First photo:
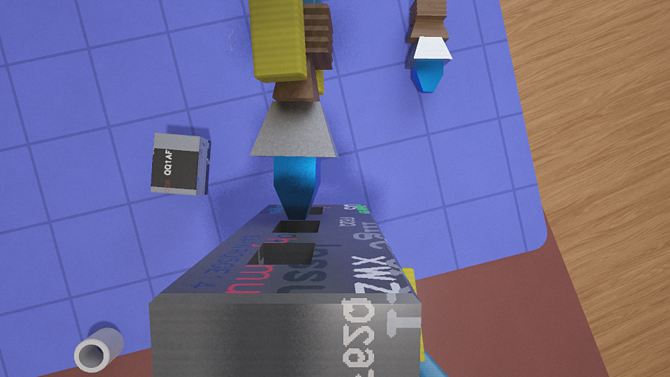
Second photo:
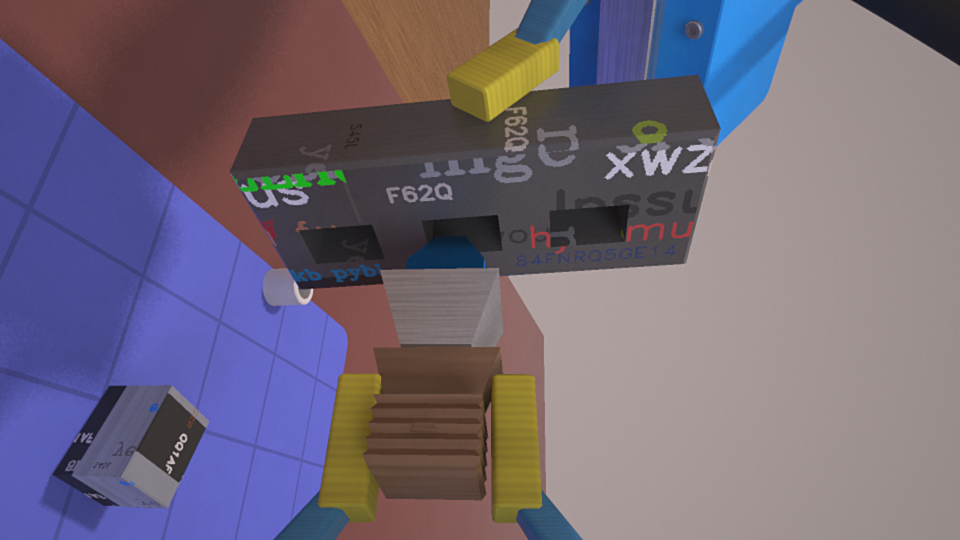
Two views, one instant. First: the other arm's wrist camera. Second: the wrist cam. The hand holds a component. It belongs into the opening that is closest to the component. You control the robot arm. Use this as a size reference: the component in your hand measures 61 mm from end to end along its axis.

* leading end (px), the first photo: x=298, y=218
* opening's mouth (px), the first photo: x=297, y=226
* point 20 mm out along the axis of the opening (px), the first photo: x=297, y=160
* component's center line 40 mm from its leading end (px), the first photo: x=299, y=87
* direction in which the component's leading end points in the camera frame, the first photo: [-0.02, 1.00, 0.09]
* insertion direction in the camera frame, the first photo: [0.00, 0.99, 0.12]
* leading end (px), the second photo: x=451, y=242
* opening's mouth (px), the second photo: x=463, y=236
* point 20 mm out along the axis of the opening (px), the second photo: x=460, y=299
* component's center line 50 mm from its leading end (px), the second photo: x=432, y=429
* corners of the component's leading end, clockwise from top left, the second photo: x=436, y=236, x=465, y=235, x=467, y=249, x=438, y=249
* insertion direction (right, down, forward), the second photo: [0.01, -0.78, 0.62]
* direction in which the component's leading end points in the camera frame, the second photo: [0.04, -0.77, 0.63]
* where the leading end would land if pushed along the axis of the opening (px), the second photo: x=451, y=237
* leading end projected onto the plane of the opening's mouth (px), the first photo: x=298, y=224
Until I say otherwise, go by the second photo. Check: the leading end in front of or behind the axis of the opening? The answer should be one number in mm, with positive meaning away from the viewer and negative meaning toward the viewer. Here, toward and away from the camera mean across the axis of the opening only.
0.6
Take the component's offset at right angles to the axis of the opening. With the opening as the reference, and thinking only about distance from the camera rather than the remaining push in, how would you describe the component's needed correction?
Closer to the camera
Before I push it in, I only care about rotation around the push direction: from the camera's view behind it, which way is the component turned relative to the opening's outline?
Clockwise
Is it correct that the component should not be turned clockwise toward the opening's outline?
Yes
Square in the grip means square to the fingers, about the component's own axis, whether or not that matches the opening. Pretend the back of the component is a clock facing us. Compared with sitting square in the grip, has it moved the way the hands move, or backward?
It has moved backward, 4°.
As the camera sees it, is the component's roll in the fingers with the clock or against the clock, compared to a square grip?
against the clock
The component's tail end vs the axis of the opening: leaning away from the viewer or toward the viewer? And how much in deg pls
toward, 1°
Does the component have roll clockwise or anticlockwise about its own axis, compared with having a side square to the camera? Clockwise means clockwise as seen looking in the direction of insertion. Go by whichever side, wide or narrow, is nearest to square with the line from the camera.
anticlockwise
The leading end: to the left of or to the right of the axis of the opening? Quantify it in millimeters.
left, 2.8 mm
